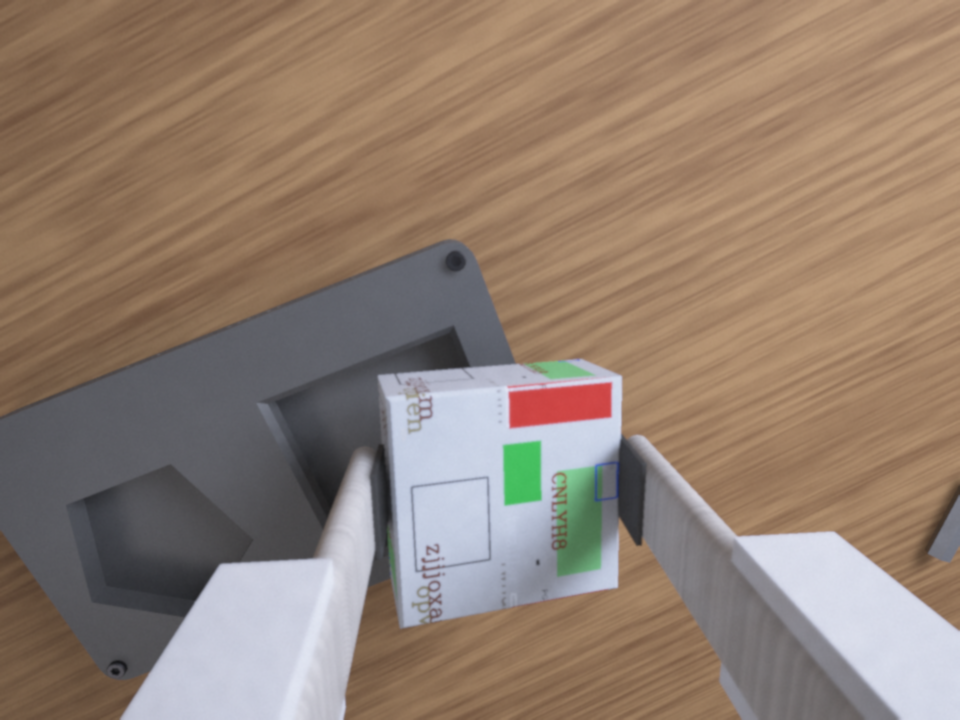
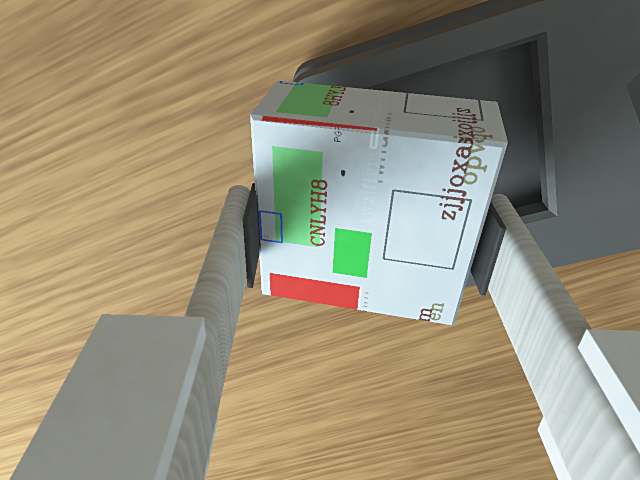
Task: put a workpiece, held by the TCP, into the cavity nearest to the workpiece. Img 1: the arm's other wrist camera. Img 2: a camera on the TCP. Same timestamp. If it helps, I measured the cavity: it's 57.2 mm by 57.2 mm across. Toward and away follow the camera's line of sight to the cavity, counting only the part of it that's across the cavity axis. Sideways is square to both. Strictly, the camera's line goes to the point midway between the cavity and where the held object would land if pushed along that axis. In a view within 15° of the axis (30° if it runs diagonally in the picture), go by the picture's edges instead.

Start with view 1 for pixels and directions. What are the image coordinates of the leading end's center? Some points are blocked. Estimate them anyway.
(485, 465)
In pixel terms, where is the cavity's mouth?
(396, 454)
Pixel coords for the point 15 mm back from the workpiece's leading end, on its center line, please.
(501, 486)
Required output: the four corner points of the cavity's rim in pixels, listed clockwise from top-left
(265, 406), (449, 333), (517, 499), (348, 564)
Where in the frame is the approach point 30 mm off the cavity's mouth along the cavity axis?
(389, 504)
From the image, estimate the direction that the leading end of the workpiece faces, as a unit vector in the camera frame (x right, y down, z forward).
[-0.25, -0.18, 0.95]
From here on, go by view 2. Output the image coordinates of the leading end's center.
(373, 184)
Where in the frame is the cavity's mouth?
(452, 161)
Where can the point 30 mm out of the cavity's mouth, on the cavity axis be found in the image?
(475, 208)
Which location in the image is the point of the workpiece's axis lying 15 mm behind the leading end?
(367, 211)
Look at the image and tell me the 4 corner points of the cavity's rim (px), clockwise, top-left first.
(339, 103), (539, 40), (550, 212), (385, 253)
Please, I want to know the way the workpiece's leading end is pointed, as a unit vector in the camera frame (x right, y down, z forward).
[0.20, -0.59, 0.78]
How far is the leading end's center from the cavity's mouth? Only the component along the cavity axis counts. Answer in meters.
0.0143 m
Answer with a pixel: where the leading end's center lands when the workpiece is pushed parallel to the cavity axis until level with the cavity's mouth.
(370, 163)
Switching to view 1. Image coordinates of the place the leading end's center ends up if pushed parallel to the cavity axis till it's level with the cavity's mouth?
(481, 444)
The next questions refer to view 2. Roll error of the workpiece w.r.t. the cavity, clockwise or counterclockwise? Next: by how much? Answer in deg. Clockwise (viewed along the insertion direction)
19.9° clockwise
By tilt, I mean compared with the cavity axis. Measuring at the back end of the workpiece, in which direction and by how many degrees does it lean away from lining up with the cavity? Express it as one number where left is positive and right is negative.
+10.5°
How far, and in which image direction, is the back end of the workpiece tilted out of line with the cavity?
10.5° to the left
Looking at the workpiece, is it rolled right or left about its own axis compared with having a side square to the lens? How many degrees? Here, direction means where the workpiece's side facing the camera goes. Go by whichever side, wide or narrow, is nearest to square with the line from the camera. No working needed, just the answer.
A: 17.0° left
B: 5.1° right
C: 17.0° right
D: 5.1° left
D
